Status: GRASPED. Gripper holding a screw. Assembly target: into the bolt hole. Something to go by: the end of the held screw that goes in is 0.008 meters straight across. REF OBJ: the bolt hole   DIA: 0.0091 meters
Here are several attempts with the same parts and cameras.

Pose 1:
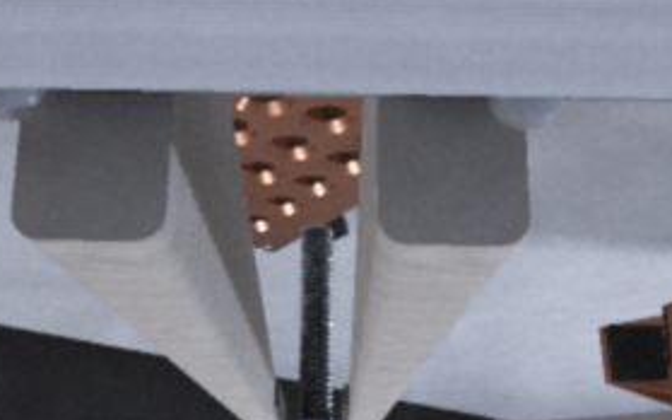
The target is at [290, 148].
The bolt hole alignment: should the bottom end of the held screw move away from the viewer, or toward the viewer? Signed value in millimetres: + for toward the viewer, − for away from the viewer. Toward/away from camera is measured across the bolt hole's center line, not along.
-1.0
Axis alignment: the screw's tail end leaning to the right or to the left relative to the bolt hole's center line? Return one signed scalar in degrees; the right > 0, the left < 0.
-3
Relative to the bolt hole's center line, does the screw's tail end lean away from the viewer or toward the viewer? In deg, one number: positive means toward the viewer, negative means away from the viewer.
9
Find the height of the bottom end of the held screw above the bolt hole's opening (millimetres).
21.2

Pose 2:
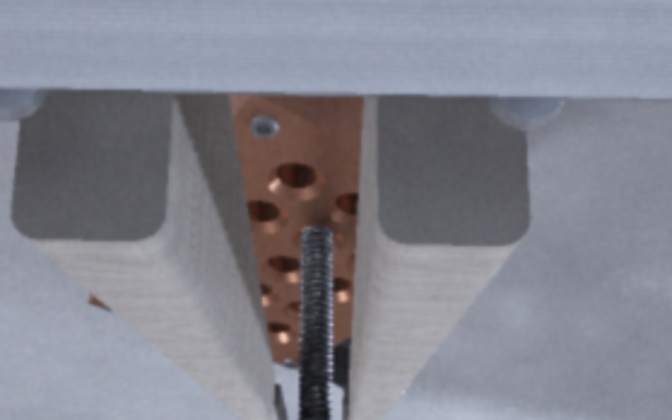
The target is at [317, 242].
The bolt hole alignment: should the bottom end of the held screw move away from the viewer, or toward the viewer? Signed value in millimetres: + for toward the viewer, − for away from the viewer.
-7.4
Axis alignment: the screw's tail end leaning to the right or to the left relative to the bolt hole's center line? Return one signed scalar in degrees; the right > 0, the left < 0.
2
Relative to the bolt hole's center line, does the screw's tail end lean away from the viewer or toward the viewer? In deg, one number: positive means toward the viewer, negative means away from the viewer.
-6
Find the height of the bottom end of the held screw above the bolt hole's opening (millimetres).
2.2

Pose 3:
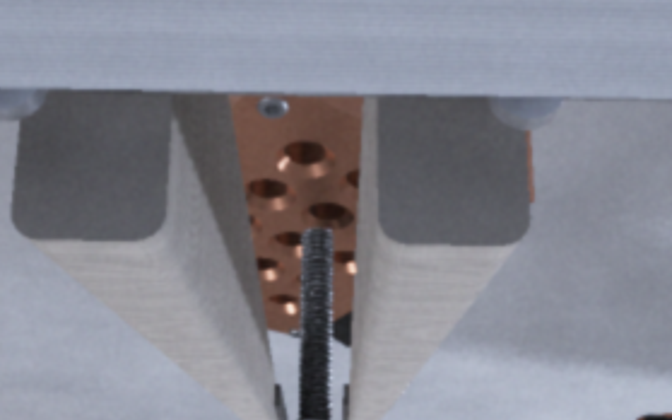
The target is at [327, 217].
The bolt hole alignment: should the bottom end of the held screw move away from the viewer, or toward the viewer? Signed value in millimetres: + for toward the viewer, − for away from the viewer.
1.4
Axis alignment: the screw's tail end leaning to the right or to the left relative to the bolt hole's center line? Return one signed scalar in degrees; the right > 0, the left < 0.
0
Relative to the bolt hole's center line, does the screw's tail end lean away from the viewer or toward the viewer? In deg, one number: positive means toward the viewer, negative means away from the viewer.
0
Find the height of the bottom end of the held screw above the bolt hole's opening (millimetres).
3.9

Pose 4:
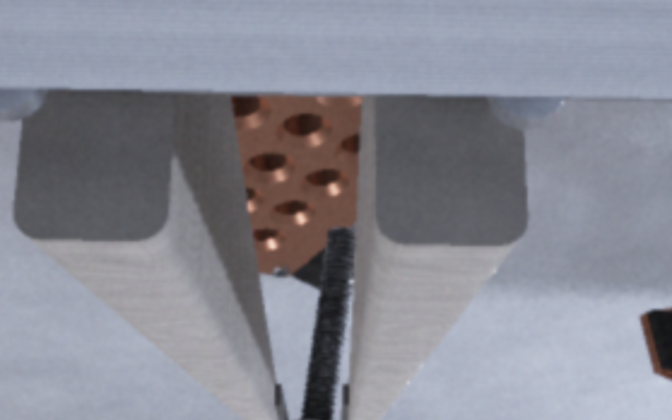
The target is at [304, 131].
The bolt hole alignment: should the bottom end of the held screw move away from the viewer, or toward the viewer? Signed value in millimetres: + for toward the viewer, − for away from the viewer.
12.6
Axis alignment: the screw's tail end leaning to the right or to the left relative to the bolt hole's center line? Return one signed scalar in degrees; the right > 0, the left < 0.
-14
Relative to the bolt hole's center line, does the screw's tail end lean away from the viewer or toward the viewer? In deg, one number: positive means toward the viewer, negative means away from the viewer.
1
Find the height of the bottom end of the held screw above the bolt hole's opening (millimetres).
19.8

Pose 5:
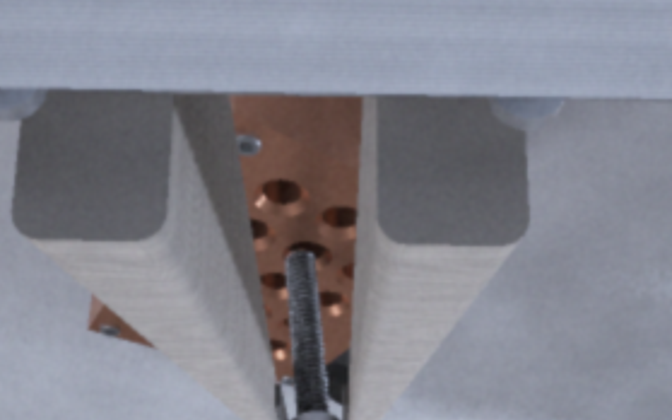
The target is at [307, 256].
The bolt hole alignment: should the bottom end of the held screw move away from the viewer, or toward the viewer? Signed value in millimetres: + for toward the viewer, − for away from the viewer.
0.0
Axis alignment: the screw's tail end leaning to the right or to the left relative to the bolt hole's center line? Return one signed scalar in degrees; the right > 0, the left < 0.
5
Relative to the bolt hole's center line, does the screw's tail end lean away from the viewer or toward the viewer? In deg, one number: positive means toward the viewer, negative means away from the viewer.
7
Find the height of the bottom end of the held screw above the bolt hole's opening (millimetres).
1.0

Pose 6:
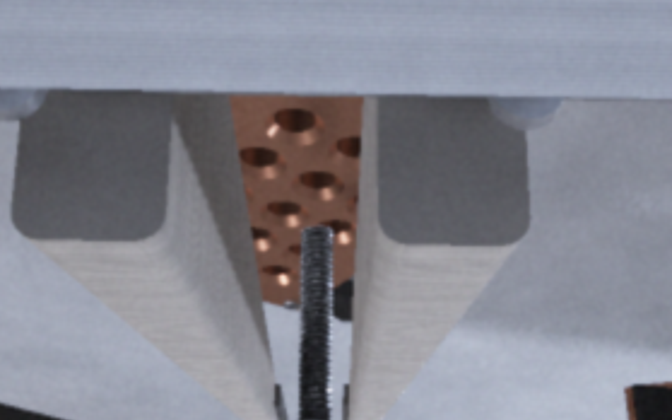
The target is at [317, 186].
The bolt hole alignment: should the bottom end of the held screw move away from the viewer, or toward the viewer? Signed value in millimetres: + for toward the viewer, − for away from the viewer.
0.0
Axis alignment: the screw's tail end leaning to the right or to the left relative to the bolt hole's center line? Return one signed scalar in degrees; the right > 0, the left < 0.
0
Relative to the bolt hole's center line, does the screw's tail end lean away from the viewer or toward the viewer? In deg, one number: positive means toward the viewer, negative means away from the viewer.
0
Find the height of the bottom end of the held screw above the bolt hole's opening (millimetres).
12.3

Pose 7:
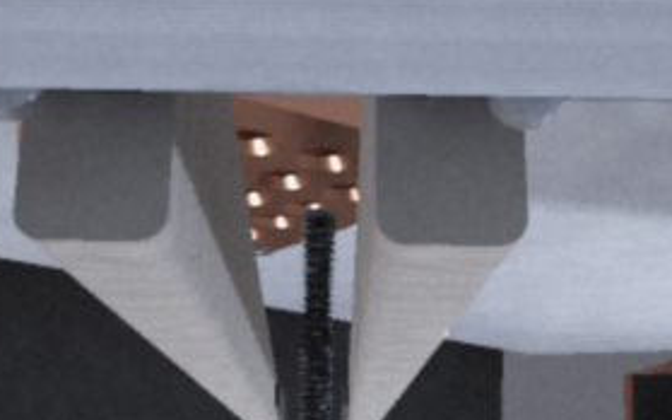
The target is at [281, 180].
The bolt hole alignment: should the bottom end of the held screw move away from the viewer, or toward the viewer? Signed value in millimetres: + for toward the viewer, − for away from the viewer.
7.3
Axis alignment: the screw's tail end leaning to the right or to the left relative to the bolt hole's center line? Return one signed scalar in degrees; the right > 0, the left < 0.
-1
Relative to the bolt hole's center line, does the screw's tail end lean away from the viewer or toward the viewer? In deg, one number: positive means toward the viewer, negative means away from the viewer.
-7
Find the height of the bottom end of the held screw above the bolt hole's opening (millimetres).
4.0

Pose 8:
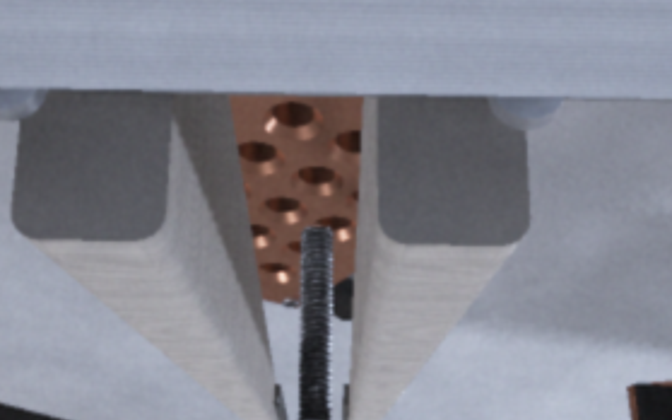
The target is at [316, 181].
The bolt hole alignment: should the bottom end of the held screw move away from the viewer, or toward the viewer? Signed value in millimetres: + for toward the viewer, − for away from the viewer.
2.4
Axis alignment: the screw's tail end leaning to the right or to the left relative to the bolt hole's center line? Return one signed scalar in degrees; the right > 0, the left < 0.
0
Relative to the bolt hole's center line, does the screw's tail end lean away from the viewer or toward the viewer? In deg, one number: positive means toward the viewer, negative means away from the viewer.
0
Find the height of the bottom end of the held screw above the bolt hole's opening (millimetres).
12.0
